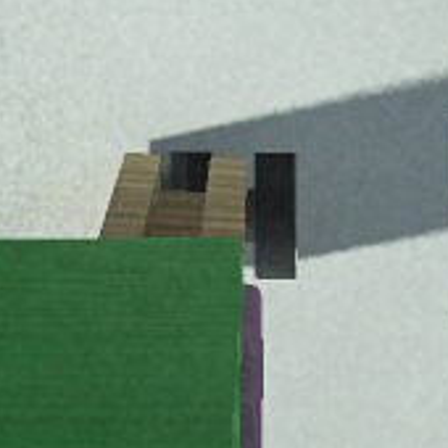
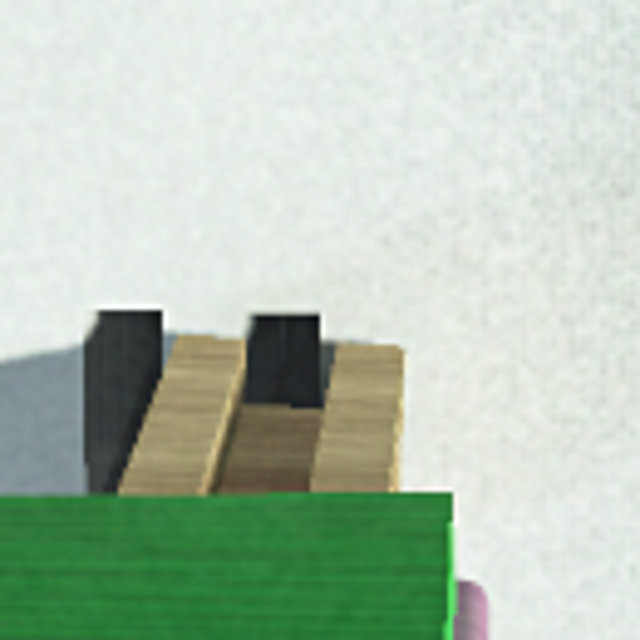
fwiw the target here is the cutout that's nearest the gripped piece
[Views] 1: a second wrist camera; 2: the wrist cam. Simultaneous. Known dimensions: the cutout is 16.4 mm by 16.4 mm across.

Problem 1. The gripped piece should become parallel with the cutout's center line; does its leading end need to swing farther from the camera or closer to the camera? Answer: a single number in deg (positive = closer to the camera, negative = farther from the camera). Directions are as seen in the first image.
-1.9
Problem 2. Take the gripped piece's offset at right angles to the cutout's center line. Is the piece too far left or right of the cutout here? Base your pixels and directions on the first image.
left
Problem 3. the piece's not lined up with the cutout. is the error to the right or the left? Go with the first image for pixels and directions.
to the left
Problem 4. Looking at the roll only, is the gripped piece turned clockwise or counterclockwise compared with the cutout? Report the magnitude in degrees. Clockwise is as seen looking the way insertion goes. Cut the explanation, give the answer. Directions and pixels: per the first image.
2.1° clockwise
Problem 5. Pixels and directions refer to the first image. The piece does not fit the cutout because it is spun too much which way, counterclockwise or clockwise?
clockwise
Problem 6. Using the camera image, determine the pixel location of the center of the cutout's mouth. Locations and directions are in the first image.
(232, 215)
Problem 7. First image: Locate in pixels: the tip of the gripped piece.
(184, 213)
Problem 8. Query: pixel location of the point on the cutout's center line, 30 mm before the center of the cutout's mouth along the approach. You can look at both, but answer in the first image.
(224, 317)
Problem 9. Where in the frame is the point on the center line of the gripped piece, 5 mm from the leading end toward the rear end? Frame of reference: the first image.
(181, 229)
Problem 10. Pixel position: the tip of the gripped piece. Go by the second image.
(288, 447)
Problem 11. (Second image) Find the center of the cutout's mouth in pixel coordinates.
(201, 425)
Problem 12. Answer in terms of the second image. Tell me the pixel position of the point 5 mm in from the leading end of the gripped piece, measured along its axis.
(282, 477)
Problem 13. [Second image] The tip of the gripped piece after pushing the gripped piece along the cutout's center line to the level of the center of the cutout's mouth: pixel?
(290, 437)
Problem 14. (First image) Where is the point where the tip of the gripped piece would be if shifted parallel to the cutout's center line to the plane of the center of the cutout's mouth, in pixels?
(185, 208)
